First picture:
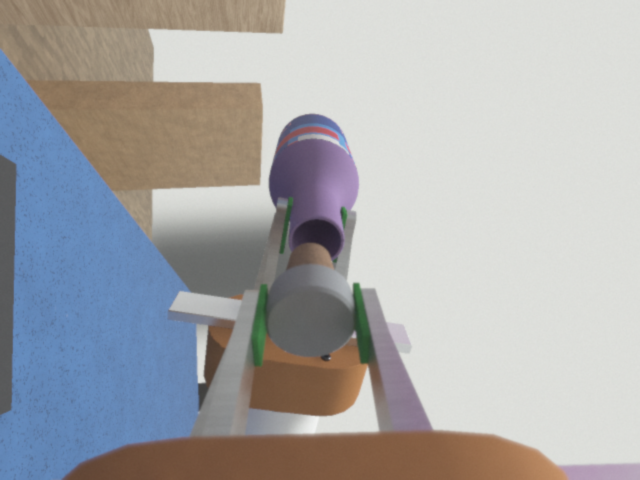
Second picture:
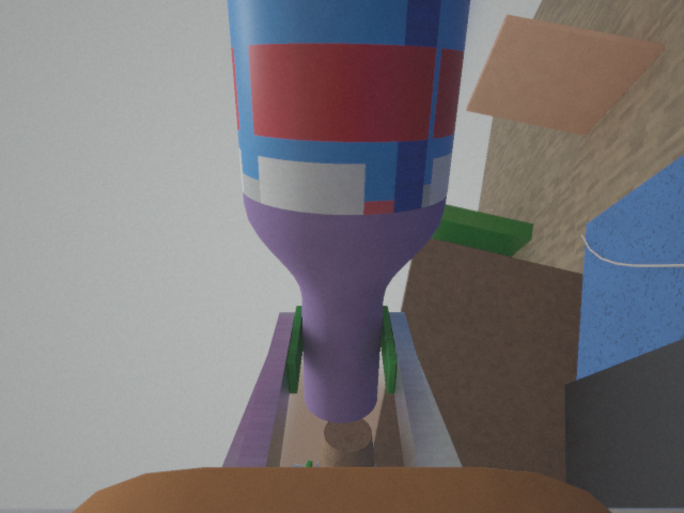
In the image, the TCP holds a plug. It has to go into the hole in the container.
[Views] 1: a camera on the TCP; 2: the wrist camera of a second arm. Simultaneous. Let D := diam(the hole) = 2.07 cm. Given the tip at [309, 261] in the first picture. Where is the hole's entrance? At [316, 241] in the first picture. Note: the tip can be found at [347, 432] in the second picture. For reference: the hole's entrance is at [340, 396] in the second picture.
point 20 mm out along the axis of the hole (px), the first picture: [317, 267]
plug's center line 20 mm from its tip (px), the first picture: [310, 291]
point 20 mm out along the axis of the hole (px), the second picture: [339, 442]
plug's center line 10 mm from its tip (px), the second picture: [347, 454]
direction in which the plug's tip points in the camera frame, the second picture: [0.02, -0.92, -0.39]
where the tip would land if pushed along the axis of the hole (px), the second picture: [348, 400]
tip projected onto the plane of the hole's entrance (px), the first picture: [309, 244]

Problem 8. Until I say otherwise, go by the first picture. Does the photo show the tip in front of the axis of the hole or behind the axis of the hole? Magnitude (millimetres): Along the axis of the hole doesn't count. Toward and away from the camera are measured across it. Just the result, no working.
1.1 mm behind

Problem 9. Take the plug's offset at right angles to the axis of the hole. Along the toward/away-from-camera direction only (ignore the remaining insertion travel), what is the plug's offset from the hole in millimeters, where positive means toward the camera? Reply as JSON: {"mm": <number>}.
{"mm": -1.1}

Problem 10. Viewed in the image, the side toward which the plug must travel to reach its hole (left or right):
Right

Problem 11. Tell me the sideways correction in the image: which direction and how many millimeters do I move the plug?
Right, 2.9 mm
